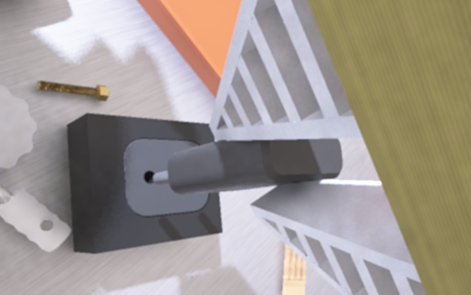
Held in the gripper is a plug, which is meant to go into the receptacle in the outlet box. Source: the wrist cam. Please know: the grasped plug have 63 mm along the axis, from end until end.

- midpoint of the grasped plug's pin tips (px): (180, 178)
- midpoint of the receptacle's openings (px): (169, 176)
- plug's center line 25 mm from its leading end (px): (220, 170)
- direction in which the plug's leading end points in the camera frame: [-0.70, 0.12, 0.71]
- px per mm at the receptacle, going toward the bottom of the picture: 2.3
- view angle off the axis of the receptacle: 32 degrees
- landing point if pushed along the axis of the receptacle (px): (155, 182)
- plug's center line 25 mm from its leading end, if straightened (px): (220, 170)
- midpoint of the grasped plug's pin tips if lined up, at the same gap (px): (195, 171)

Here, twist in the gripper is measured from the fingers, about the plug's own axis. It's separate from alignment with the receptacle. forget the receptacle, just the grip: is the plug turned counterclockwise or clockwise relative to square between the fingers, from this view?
clockwise

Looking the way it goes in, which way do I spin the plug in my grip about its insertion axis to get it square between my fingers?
Counterclockwise

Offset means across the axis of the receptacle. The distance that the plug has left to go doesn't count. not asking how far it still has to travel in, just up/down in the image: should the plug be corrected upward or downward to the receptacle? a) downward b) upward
b

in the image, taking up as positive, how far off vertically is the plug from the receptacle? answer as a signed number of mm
-1.5 mm

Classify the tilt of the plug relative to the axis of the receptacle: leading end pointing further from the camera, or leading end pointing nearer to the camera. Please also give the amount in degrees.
0 degrees

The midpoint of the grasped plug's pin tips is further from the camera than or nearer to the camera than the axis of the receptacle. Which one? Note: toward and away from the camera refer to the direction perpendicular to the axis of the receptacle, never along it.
nearer

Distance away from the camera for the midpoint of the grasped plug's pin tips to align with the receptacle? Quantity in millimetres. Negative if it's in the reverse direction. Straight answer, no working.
7.4
